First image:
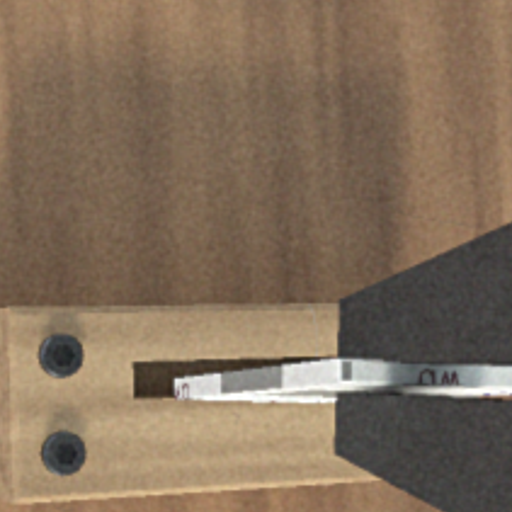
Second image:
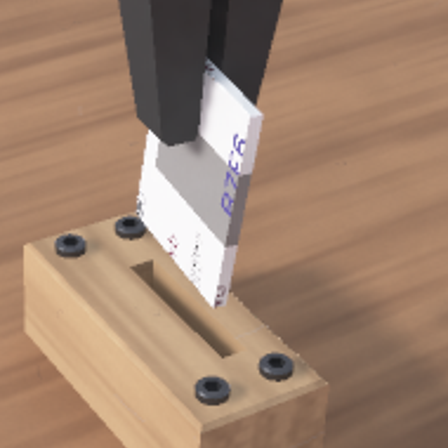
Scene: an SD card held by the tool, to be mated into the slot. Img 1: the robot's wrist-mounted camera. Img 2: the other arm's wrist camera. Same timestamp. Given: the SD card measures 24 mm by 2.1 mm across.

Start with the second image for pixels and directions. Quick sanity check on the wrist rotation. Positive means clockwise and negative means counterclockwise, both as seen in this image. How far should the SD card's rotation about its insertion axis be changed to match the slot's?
-3°
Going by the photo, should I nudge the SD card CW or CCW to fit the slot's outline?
Nudge it 3° CCW.
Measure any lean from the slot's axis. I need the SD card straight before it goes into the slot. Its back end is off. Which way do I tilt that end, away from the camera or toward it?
Away from the camera.
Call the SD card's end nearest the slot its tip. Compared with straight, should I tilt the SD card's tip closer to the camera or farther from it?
Closer to the camera.
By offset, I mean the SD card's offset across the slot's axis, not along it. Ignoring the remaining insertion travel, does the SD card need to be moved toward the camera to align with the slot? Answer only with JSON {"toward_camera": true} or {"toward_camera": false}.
{"toward_camera": false}
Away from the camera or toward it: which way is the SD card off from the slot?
toward
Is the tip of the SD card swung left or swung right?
It's swung left.
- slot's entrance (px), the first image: [239, 377]
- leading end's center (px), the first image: [271, 392]
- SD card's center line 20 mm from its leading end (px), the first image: [376, 382]
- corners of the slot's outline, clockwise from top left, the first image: [132, 361], [339, 355], [340, 391], [133, 399]
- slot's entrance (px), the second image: [186, 306]
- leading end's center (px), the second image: [179, 258]
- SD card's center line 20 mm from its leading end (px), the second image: [199, 143]
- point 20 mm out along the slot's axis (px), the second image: [191, 193]
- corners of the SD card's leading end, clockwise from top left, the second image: [135, 214], [147, 211], [225, 306], [212, 309]
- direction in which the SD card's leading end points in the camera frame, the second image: [-0.15, 0.83, 0.54]
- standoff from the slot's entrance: 9.1 mm
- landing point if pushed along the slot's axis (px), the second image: [176, 309]
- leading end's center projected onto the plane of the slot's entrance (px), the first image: [238, 390]
